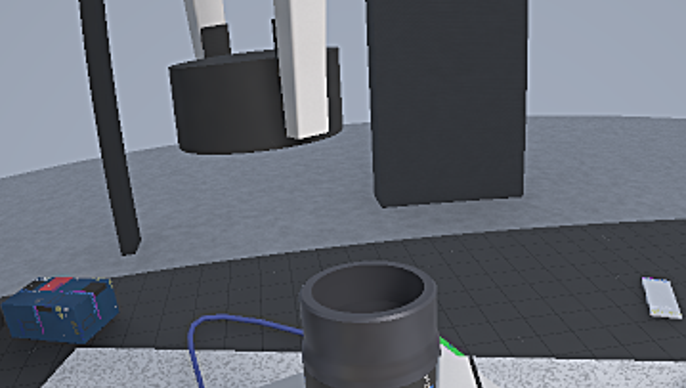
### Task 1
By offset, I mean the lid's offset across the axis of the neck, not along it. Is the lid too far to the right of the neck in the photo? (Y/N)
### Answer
N

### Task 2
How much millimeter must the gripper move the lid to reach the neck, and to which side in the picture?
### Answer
33.9 mm to the right

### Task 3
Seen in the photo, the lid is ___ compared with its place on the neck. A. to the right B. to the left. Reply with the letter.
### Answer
B
